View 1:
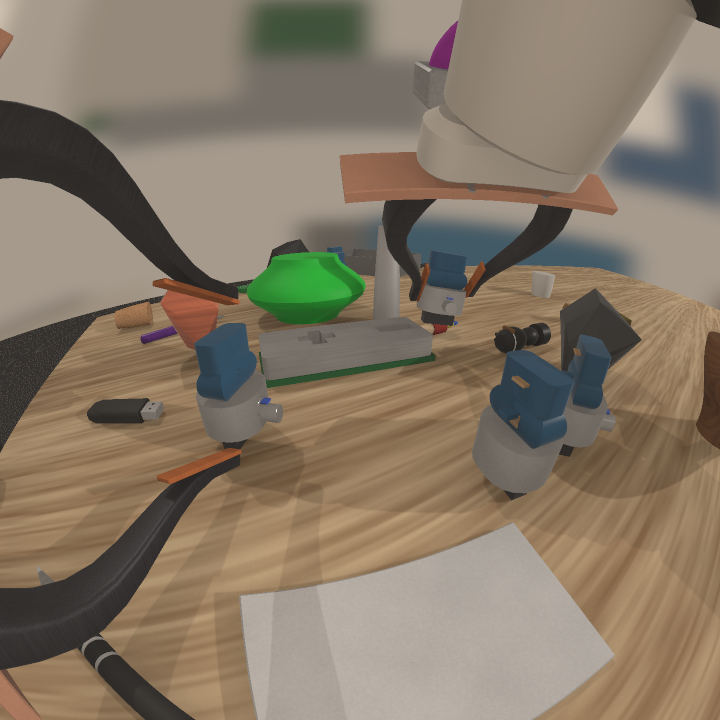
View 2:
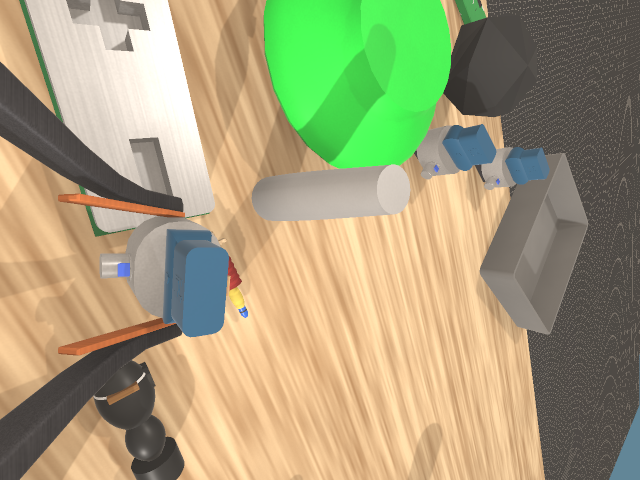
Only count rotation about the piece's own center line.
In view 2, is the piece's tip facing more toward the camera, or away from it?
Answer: away

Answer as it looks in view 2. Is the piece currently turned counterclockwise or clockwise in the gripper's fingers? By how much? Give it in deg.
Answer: 0 degrees

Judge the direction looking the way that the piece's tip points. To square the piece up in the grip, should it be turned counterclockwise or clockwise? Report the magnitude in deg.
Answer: 0 degrees
